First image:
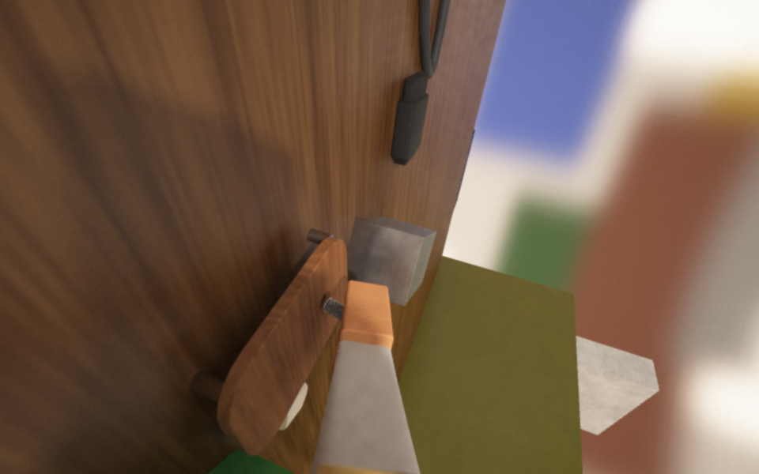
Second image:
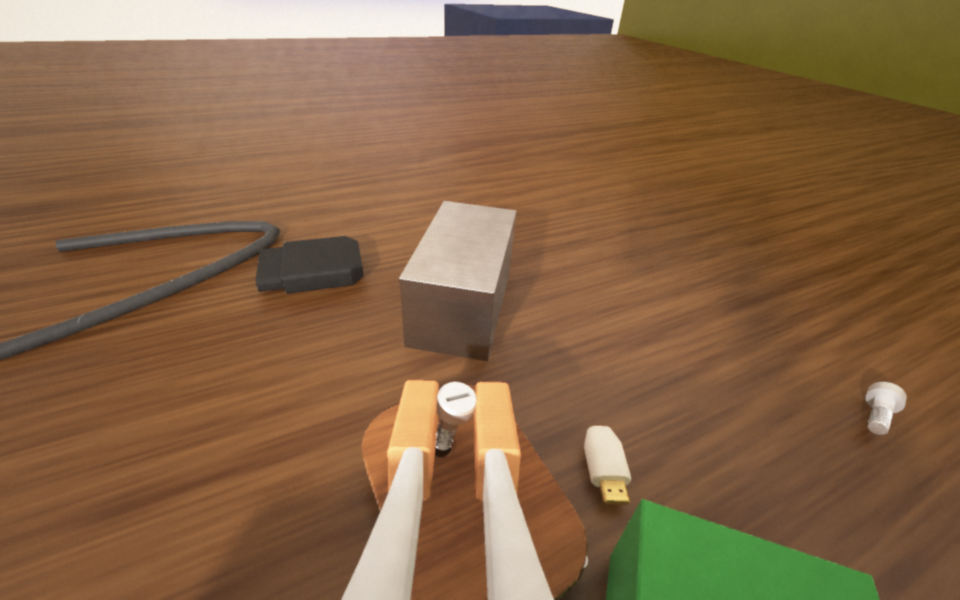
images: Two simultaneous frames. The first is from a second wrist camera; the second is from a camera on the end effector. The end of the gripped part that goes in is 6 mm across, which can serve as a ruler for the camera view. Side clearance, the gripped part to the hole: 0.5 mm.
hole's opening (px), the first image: (324, 303)
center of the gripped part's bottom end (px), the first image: (326, 304)
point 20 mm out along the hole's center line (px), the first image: (373, 320)
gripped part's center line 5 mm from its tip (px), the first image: (337, 310)
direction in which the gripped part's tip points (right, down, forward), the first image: [-0.87, -0.46, 0.19]
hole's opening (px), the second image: (440, 444)
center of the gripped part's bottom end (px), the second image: (442, 441)
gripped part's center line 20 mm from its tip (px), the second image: (455, 404)
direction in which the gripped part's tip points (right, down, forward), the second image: [-0.25, 0.74, 0.62]
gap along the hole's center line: 0.7 mm
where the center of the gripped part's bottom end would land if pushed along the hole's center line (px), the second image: (442, 443)
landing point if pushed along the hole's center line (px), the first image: (325, 303)

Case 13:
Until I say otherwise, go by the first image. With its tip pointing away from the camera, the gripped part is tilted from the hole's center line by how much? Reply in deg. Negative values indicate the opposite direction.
-5

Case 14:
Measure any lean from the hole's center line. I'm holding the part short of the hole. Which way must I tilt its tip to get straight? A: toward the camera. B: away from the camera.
B

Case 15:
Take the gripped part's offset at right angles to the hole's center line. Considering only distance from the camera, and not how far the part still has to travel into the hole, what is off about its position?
It is too far from the camera

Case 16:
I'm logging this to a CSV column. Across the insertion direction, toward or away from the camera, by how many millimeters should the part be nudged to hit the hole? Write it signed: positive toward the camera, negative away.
0.7

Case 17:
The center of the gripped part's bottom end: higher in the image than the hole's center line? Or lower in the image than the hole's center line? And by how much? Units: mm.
lower, 0.1 mm

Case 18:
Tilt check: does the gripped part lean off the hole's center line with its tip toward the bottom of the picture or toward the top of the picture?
up

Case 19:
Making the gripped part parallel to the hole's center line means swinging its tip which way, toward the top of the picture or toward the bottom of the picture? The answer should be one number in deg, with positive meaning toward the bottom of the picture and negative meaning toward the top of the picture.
11
